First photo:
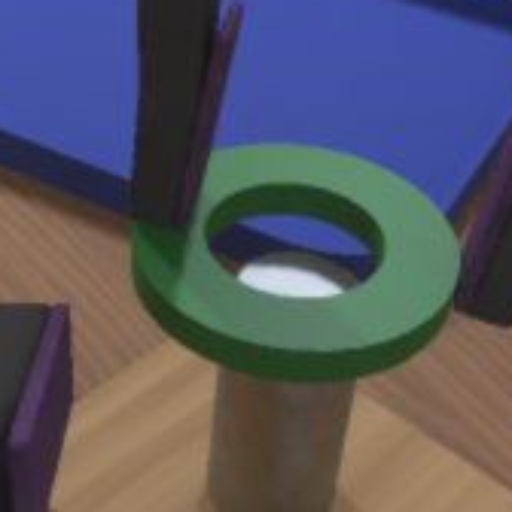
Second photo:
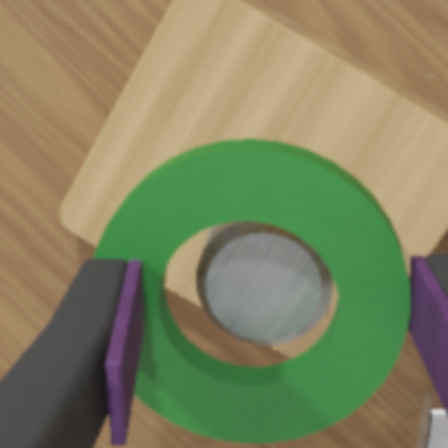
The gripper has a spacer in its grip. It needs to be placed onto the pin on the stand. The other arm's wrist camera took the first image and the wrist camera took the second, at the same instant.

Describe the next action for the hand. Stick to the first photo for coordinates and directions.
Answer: It's lined up and straight, so slide it straight on.
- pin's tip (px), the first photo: [298, 290]
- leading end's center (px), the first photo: [290, 269]
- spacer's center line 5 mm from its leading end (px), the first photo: [293, 245]
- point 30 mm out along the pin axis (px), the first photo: [320, 139]
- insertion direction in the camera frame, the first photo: [-0.04, 0.81, 0.59]
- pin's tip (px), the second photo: [263, 288]
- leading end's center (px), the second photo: [251, 289]
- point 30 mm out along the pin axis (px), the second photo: [248, 370]
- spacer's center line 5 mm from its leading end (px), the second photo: [248, 301]
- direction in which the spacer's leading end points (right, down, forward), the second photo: [0.16, -0.27, 0.95]
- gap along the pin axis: 0.33 cm
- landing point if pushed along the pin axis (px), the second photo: [252, 282]
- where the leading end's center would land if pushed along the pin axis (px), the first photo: [288, 284]
